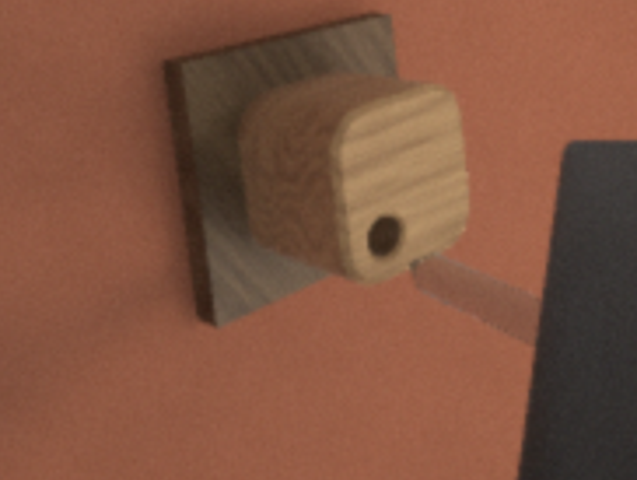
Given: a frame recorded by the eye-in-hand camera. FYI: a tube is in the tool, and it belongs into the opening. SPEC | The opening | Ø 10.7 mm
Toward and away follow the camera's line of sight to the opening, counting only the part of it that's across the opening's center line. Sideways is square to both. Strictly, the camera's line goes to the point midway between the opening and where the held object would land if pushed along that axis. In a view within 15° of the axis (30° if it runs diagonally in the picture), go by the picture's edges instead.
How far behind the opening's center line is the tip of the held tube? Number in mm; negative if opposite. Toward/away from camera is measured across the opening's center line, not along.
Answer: -2.6
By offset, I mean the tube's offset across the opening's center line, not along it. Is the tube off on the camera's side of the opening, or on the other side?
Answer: the camera's side
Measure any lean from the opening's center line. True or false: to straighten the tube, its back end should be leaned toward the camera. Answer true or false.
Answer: false
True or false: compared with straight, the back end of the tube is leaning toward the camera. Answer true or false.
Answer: true
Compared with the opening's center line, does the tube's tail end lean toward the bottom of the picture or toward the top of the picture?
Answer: Down
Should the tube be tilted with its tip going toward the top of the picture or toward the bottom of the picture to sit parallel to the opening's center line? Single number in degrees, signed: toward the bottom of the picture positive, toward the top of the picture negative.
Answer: 4
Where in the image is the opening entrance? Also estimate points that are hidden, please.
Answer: [386, 236]
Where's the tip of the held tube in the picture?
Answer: [413, 265]
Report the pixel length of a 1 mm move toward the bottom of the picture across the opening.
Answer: 4.1
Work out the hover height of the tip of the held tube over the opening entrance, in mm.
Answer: 15.9 mm
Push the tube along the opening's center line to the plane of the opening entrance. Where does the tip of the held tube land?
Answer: [372, 251]
